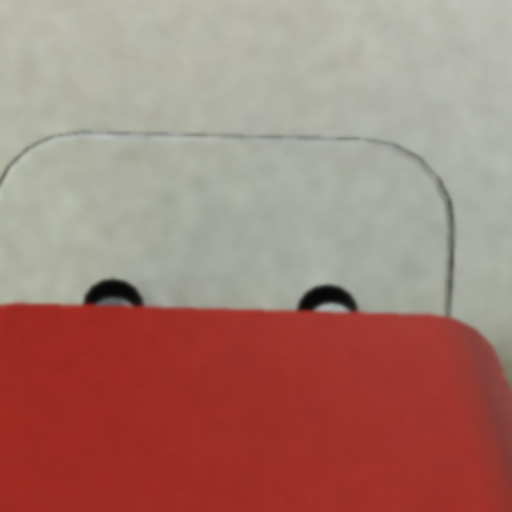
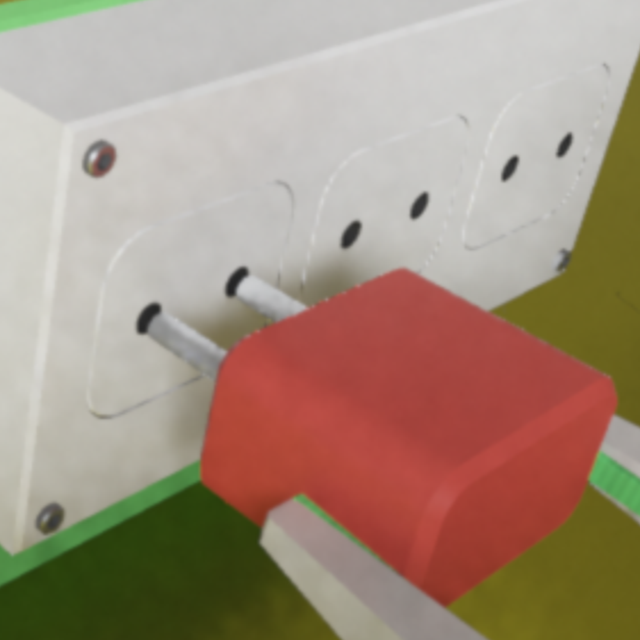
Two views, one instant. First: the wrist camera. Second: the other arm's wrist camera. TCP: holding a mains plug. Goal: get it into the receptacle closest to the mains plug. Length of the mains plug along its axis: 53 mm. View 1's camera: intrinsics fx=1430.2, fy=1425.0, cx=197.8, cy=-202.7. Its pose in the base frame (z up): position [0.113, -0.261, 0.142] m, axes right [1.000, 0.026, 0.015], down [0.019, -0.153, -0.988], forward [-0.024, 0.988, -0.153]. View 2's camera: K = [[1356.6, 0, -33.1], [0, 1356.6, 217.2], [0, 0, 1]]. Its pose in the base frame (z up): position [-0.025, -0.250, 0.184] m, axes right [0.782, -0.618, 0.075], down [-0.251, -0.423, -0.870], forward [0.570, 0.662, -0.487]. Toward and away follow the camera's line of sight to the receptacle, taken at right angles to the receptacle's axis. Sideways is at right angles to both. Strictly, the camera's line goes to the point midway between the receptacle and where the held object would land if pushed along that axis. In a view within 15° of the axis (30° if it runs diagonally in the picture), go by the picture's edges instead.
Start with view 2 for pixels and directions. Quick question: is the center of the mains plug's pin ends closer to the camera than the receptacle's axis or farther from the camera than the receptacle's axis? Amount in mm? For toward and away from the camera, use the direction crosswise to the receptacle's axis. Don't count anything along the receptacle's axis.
0.3 mm farther
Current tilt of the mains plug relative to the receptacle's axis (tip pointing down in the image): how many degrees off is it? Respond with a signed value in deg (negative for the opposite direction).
0
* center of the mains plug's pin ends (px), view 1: (222, 320)
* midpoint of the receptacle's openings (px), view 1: (220, 310)
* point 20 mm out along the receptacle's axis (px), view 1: (217, 445)
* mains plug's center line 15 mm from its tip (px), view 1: (220, 420)
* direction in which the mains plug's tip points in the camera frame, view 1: [0.03, -0.15, 0.99]
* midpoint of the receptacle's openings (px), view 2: (193, 299)
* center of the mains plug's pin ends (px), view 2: (201, 304)
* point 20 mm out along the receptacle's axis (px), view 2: (299, 366)
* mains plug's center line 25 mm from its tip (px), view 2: (336, 391)
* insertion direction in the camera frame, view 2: [-0.62, -0.42, 0.66]
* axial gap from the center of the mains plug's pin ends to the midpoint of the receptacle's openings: 1.4 mm
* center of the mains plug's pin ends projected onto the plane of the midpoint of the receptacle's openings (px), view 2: (194, 300)
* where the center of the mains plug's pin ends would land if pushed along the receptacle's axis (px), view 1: (222, 312)
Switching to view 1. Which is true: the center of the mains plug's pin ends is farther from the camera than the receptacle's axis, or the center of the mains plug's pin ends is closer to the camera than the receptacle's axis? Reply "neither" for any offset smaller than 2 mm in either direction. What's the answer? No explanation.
neither
